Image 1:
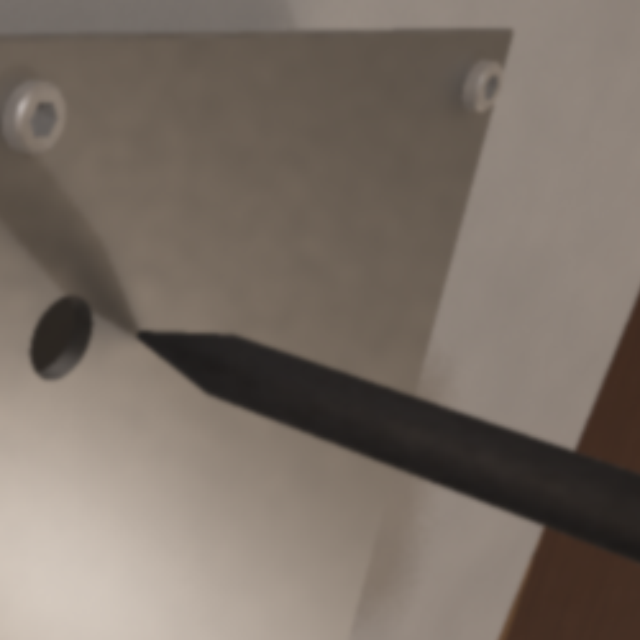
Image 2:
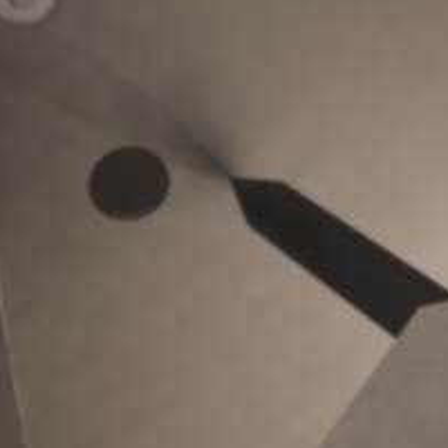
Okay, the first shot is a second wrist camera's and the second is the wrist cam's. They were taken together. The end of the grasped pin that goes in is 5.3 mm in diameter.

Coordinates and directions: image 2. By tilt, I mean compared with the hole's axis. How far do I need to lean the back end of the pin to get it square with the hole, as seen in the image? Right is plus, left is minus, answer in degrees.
-5°
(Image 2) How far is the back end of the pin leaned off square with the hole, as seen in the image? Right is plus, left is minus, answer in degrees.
5°
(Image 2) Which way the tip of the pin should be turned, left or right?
It should be turned to the right.
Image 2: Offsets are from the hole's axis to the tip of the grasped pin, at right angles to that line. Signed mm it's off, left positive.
-9.5 mm
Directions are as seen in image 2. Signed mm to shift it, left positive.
9.5 mm
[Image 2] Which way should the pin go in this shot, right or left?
It should go left.
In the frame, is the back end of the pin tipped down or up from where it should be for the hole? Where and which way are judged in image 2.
down
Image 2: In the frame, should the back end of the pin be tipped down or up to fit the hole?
up
